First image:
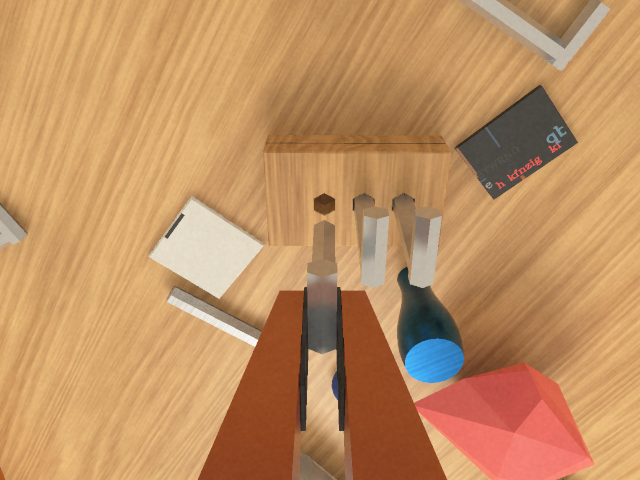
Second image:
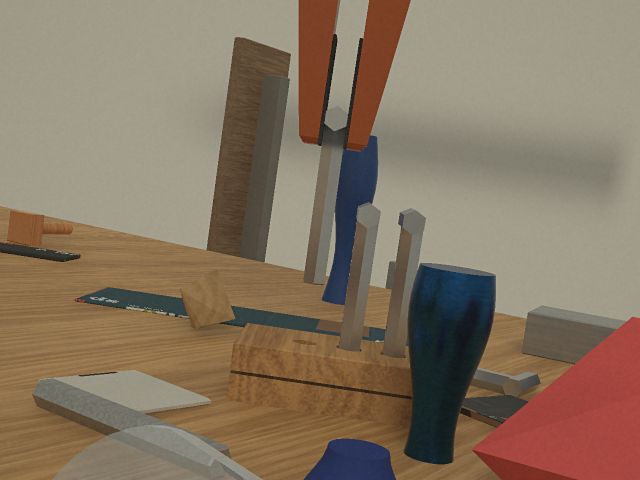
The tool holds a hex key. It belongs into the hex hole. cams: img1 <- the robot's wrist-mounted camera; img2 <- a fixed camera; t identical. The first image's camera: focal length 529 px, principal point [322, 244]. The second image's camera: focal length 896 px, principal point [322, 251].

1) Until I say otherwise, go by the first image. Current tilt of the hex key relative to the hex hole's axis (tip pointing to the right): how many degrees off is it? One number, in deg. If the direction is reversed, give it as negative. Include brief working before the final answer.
Tip at [324, 229]
50 mm back along its center line: [322, 341]
If it were straight, that would be at [323, 342]
The difference has a component of 1.6 px to the left
At about 4.73 px/mm, that's 1.6 / 4.73 = 0.3 mm
Its back end leans asin(0.3 / 50) = 0° that way
Final answer: 0

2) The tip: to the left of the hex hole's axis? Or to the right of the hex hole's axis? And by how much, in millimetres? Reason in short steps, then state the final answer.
Tip at [324, 229], hex hole at [324, 204]
Gap along the axis ≈ 17.0 mm
Pushed straight in, it lands at [324, 204]
Its miss has a component of 0.1 px to the right
Scale that way ≈ 3.11 px/mm
Offset = 0.1 / 3.11 = 0.0 mm
Final answer: 0.0 mm
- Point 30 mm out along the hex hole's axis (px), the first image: [324, 252]
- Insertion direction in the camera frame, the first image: [0.01, -0.50, 0.87]
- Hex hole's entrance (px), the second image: [305, 341]
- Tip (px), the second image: [313, 283]
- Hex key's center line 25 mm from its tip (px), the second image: [325, 196]
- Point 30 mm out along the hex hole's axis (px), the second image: [320, 238]
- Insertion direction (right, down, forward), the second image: [-0.14, 0.99, 0.08]
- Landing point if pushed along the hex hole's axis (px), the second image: [305, 341]

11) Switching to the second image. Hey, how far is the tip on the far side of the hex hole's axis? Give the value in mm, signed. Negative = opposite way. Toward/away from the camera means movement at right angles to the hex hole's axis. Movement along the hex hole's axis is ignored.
0.0
